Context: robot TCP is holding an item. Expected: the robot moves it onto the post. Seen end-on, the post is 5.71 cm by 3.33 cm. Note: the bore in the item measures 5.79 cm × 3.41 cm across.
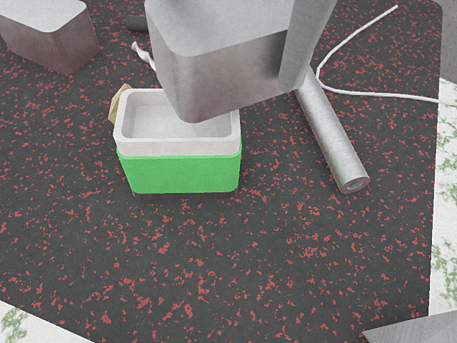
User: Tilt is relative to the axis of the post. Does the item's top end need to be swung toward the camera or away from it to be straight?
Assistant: The top end needs to be swung away from the camera.
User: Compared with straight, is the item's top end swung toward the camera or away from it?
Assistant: The top end is swung toward the camera.
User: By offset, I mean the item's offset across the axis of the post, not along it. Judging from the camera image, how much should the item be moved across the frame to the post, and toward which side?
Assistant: 24.9 mm toward the left
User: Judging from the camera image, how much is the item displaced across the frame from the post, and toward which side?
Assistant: 24.9 mm toward the right
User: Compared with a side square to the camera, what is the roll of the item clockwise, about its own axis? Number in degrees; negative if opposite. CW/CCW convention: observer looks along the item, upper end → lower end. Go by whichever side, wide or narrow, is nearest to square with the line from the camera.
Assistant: -29
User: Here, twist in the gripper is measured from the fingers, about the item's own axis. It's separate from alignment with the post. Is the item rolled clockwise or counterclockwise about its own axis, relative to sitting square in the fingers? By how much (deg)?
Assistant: 31 degrees clockwise
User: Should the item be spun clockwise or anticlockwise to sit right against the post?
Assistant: clockwise
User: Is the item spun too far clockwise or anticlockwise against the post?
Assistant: anticlockwise
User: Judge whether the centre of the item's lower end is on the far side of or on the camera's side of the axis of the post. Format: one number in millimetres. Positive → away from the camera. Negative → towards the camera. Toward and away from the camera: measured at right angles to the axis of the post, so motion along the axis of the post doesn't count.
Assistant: 9.6
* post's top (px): (178, 113)
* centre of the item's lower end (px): (231, 76)
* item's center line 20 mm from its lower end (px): (233, 39)
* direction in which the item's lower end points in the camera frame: [-0.04, 0.53, 0.85]
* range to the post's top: 16.7 cm
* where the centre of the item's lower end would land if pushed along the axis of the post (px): (230, 97)
